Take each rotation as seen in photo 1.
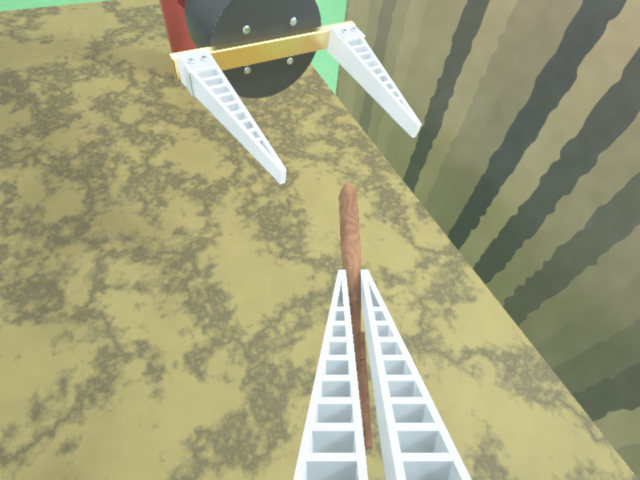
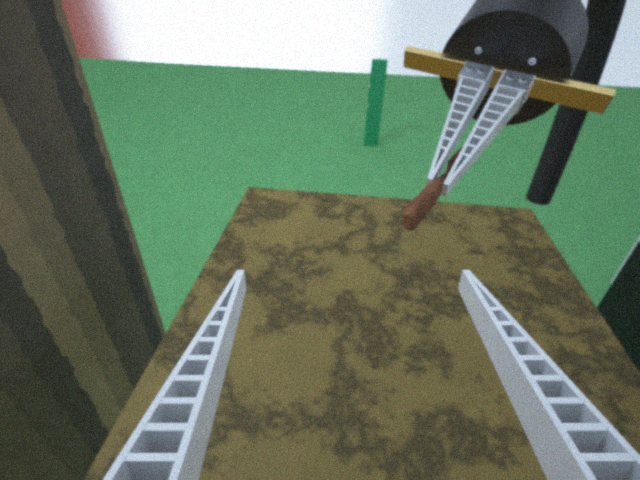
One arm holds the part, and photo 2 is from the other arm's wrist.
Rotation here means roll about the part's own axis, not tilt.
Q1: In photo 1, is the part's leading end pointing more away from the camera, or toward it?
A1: Away
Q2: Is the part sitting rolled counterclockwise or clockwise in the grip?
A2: Clockwise
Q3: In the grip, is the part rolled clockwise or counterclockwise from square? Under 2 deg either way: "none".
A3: Clockwise
